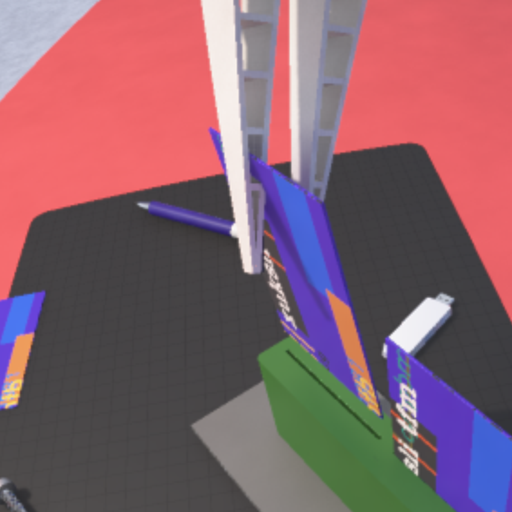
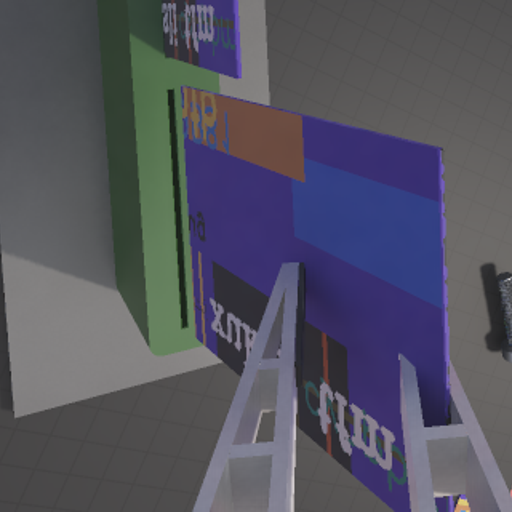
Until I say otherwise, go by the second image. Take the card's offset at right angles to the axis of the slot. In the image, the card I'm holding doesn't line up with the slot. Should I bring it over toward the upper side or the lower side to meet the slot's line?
lower
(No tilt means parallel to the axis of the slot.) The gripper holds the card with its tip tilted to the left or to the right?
The tip is tilted to the left.
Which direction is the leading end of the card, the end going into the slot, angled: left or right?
left
